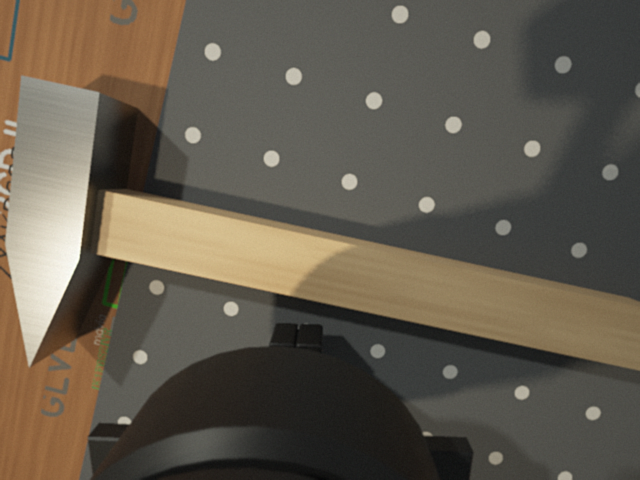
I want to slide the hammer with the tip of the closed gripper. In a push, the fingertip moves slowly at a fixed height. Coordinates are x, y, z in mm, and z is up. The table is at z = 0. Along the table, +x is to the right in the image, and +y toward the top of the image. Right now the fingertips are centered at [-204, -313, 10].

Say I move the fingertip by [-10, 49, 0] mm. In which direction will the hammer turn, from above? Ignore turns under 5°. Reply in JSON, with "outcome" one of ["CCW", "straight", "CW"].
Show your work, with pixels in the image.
The push goes from [298, 345] to [272, 228].
In the image, it goes mostly up.
The center of mass is at [111, 213]. Projected to the push's height, it's at [115, 212].
The push's line passes right of the center of mass.
Pushing up, right of the center of mass, turns it counterclockwise.
Answer: {"outcome": "CCW"}
